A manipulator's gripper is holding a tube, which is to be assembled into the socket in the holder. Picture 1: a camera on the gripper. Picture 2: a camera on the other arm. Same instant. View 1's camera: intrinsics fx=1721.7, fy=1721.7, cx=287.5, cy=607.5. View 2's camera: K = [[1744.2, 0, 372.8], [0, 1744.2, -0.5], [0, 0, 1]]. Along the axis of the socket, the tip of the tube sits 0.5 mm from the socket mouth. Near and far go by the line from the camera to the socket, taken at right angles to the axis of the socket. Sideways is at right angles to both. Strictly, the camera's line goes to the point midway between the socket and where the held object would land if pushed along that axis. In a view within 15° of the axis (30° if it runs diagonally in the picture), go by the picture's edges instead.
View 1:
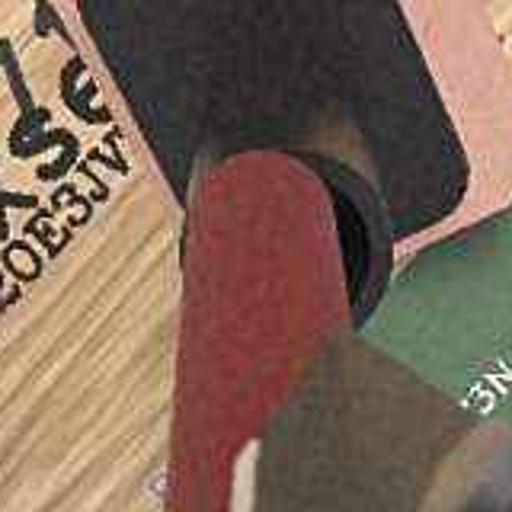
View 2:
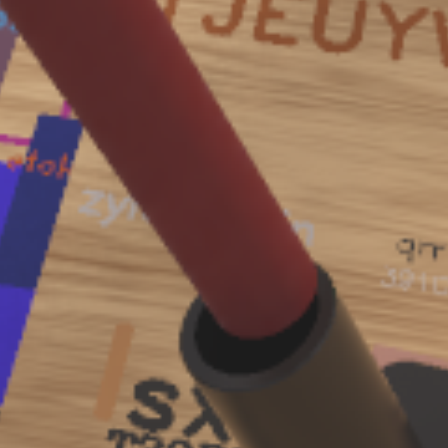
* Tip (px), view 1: (261, 223)
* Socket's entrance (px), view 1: (286, 255)
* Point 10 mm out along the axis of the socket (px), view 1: (286, 281)
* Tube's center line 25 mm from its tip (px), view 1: (263, 299)
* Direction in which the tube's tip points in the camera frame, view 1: [-0.02, -0.50, 0.87]
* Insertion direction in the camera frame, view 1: [0.00, -0.47, 0.88]
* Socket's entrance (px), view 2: (256, 318)
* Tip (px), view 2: (265, 290)
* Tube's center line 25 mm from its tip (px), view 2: (199, 188)
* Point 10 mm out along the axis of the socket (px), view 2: (231, 277)
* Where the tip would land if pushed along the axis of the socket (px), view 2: (266, 292)
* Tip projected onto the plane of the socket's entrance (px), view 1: (261, 222)

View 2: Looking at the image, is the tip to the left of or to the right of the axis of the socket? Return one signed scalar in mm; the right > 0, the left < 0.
3.2

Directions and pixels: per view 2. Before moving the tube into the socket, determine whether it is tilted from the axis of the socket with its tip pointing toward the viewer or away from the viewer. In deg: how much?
Away, 1°

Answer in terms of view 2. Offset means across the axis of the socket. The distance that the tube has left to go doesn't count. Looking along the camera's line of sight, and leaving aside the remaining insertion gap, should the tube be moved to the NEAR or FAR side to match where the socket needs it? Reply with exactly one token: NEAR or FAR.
NEAR

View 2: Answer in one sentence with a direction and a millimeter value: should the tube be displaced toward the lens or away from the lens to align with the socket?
It should be displaced 3.5 mm toward the lens.

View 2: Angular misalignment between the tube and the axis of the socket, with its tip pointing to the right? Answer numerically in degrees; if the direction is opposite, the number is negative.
1

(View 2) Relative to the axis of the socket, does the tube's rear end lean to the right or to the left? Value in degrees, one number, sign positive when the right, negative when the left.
-1

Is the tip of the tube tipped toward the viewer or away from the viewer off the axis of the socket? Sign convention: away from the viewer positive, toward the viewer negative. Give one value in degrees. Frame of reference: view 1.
-2
